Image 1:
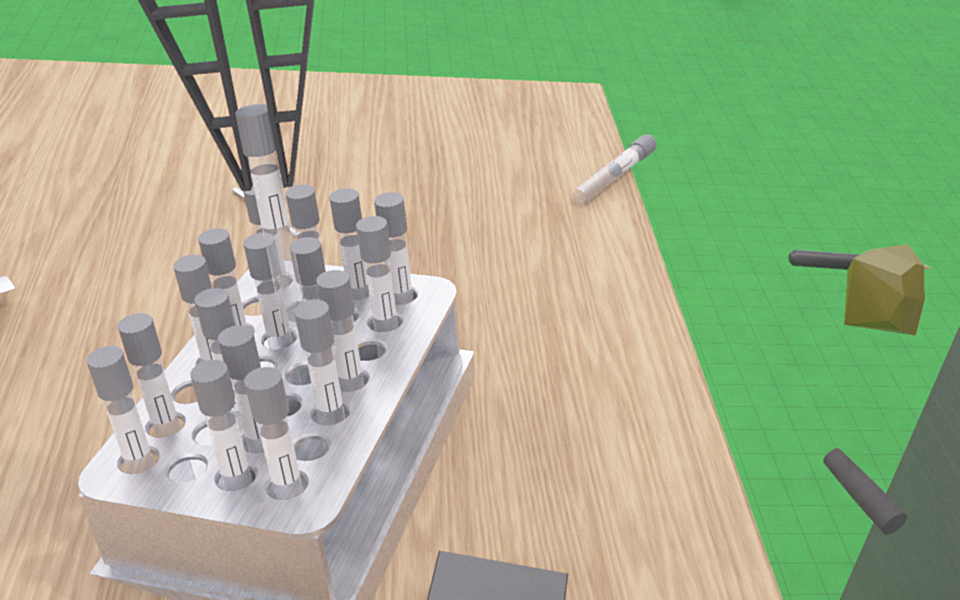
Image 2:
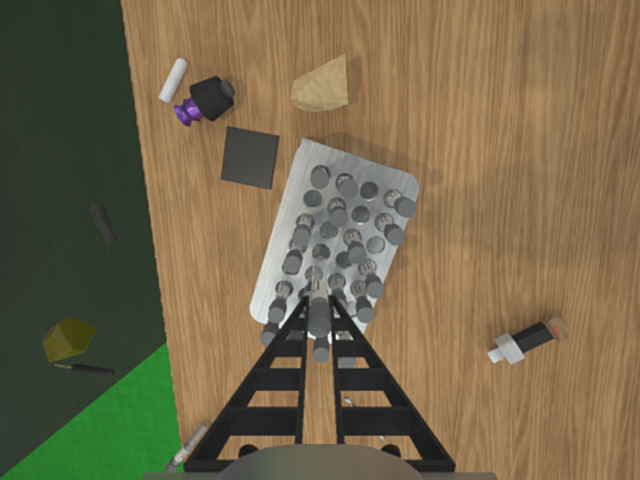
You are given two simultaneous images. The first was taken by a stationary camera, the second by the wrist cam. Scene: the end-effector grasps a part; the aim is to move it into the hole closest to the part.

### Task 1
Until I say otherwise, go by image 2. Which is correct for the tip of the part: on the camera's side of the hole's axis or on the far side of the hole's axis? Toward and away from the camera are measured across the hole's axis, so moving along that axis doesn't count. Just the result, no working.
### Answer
Camera's side
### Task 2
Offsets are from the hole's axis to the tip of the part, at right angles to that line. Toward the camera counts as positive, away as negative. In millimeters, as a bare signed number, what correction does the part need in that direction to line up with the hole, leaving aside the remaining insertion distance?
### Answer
-1
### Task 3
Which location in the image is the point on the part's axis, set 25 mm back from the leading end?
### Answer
(319, 276)
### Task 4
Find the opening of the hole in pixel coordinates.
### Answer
(321, 252)
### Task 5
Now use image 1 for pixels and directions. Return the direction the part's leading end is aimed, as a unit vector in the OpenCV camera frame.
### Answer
[0.09, 0.86, 0.50]
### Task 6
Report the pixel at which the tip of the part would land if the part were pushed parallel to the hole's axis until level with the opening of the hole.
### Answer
(305, 375)
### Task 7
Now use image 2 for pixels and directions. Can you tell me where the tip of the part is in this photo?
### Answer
(319, 261)
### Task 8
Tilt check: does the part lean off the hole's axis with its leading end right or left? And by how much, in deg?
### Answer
1 degree left
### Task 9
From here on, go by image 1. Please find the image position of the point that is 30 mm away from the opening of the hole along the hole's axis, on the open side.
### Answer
(290, 308)
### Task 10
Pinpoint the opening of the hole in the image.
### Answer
(303, 373)
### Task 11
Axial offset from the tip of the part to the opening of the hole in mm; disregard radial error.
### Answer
25 mm
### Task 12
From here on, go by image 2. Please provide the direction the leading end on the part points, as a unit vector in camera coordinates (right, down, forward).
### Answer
[0.00, -0.31, 0.95]
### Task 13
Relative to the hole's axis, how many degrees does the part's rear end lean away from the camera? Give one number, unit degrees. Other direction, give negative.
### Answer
4
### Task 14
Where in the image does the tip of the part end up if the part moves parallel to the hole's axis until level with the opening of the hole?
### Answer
(320, 251)
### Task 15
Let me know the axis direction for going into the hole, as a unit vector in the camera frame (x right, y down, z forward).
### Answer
[0.02, -0.24, 0.97]
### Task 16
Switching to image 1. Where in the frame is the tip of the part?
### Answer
(295, 321)
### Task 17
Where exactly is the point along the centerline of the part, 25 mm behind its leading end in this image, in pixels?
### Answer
(282, 261)
